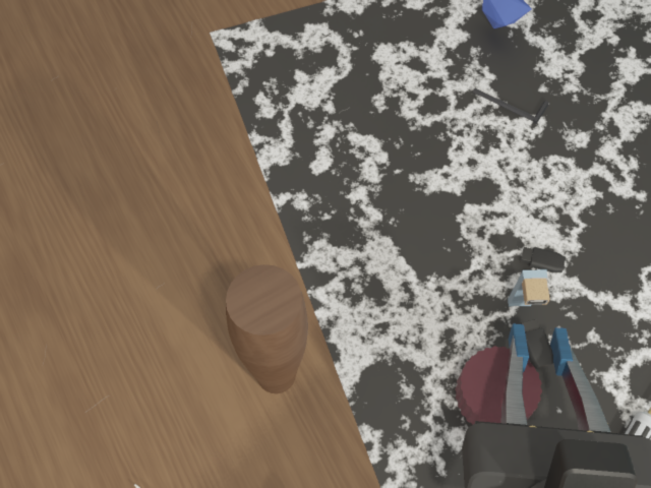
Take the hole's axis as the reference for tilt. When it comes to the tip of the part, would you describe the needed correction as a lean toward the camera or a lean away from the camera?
Away

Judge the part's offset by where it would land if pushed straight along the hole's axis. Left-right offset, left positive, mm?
8 mm

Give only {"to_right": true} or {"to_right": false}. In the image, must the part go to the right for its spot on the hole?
{"to_right": true}

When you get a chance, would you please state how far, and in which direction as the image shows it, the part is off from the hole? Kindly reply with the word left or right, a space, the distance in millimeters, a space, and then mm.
left 8 mm

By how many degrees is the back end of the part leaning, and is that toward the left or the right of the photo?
12°, toward the right.

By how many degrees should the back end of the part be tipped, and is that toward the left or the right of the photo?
12°, toward the left.

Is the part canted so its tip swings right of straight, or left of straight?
Left
